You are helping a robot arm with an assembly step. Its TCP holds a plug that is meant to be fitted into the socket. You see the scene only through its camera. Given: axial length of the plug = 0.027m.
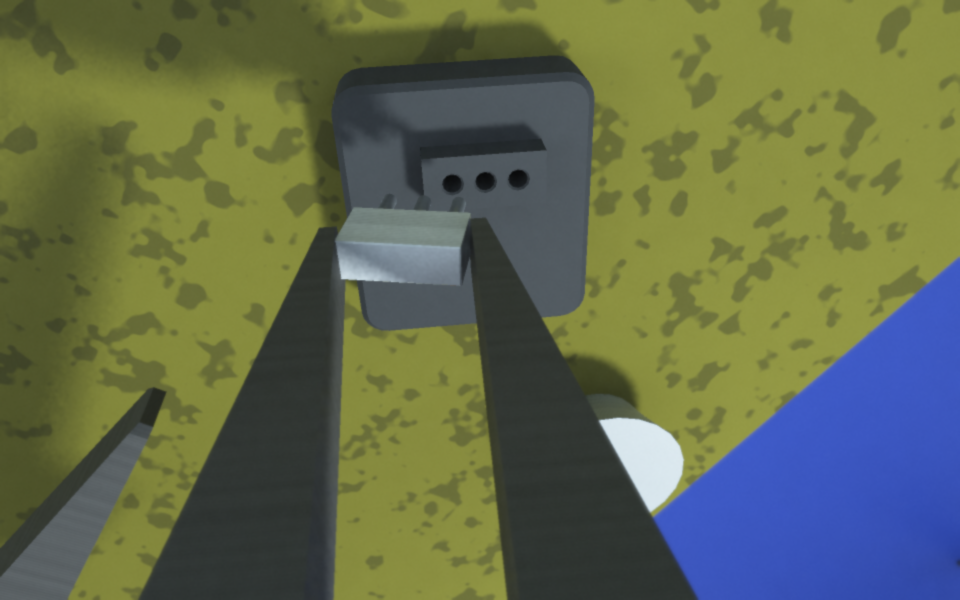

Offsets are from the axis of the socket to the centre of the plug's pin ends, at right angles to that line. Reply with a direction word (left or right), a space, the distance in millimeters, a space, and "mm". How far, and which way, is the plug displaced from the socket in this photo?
left 14.8 mm
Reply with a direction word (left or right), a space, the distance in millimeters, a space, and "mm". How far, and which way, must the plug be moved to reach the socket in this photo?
right 14.8 mm
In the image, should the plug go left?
No
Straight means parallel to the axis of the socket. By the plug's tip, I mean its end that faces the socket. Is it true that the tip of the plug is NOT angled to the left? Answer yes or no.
yes
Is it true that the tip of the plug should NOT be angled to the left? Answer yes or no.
no
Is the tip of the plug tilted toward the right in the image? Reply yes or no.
yes
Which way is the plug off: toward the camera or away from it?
Toward the camera, 2.1 mm.
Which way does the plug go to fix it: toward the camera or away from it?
Away from the camera, 2.1 mm.
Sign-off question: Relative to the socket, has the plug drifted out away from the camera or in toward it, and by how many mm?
In toward the camera, 2.1 mm
